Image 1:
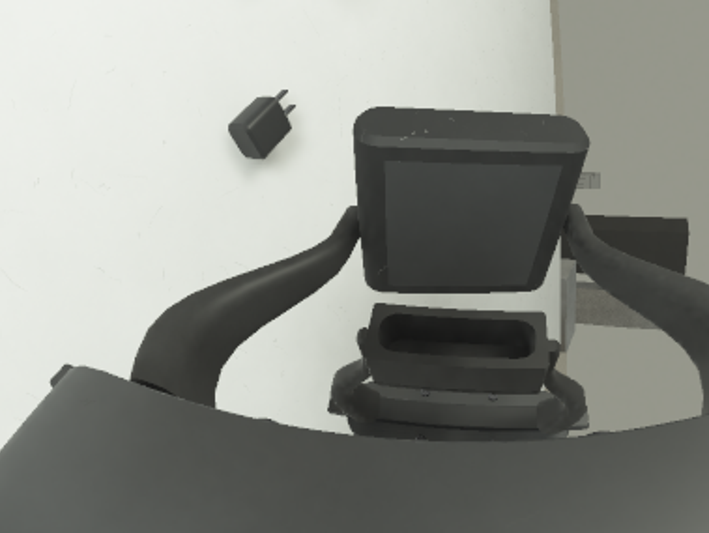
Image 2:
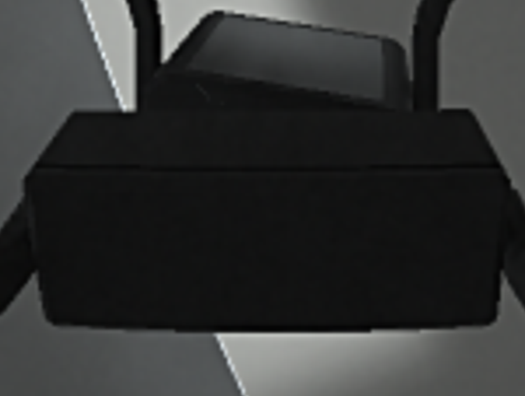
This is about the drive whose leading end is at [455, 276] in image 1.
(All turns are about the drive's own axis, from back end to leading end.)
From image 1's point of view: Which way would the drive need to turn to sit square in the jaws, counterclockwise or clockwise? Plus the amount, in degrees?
6° clockwise
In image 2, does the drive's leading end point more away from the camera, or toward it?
Toward
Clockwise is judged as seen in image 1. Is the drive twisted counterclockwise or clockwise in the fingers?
Counterclockwise
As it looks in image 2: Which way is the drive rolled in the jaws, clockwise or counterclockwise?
Clockwise
